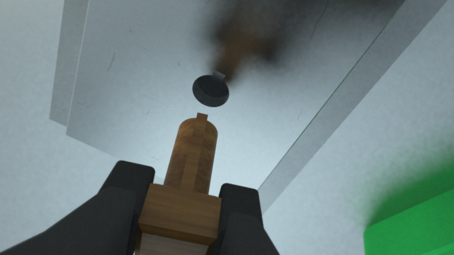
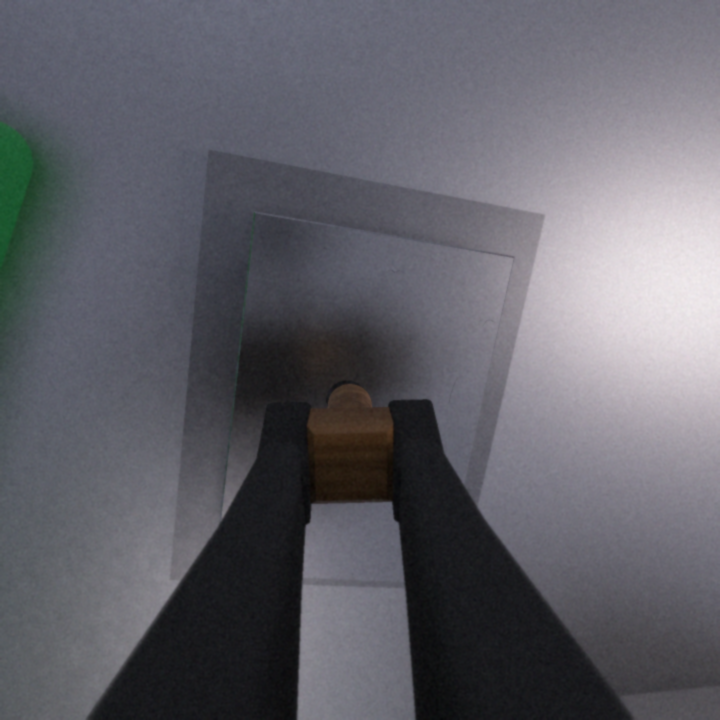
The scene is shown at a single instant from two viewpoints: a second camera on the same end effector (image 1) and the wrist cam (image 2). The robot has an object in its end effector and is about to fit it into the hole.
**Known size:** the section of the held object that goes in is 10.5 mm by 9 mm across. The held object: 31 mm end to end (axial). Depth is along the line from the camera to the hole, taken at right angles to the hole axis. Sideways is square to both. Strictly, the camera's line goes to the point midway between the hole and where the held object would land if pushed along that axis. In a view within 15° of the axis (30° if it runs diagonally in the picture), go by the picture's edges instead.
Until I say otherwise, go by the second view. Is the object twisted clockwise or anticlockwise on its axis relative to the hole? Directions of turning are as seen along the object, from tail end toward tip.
Anticlockwise
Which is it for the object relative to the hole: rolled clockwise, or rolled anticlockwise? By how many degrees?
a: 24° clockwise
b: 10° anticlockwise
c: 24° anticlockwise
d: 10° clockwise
b
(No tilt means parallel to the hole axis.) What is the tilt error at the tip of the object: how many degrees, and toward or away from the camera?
4° away from the camera
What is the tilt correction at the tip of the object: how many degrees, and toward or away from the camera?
4° toward the camera
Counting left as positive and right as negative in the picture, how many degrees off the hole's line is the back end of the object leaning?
6°
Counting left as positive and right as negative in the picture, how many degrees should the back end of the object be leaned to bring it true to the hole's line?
-6°
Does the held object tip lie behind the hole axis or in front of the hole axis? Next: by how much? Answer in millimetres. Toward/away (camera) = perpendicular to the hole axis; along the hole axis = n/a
In front, 3 mm
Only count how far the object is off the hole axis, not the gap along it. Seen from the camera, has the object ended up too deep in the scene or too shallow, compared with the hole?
Too shallow
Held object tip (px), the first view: (198, 131)
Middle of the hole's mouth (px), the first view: (210, 91)
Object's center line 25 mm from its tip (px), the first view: (178, 226)
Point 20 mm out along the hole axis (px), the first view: (187, 143)
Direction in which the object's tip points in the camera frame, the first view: [0.09, -0.66, 0.74]
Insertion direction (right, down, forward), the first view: [0.21, -0.61, 0.77]
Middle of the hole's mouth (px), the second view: (346, 399)
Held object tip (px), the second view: (349, 404)
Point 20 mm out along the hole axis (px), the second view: (359, 431)
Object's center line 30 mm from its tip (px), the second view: (351, 464)
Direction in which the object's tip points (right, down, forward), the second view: [-0.03, -0.21, 0.98]
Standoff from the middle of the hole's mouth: 12 mm
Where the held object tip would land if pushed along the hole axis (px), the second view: (342, 387)
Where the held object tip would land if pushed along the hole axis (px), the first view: (211, 101)
